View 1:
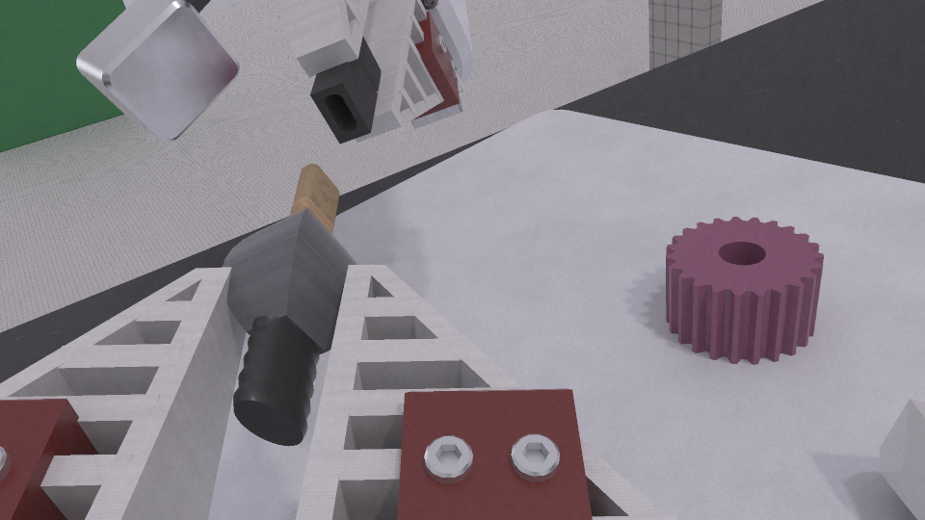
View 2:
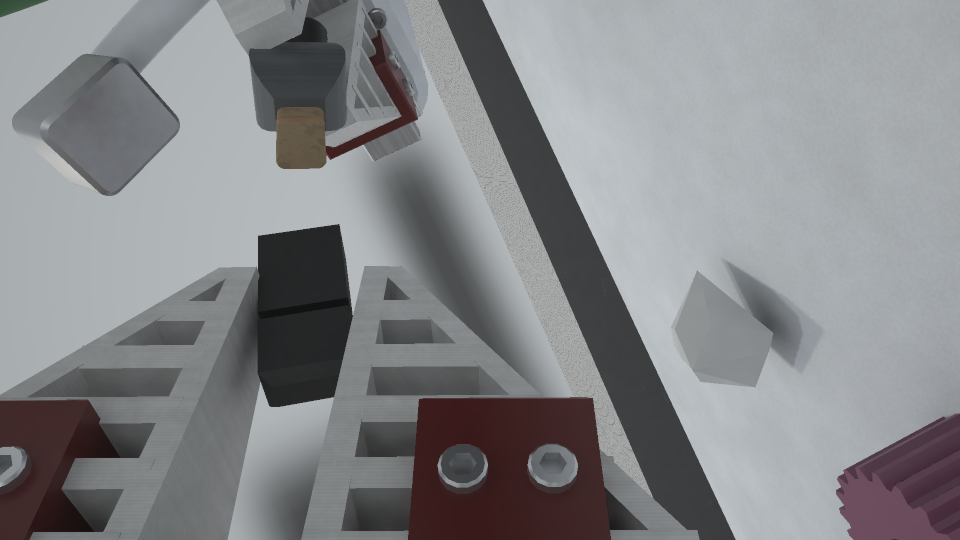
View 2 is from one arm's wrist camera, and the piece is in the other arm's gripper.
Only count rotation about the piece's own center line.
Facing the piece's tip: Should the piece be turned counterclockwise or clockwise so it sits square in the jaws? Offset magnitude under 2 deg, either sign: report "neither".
counterclockwise
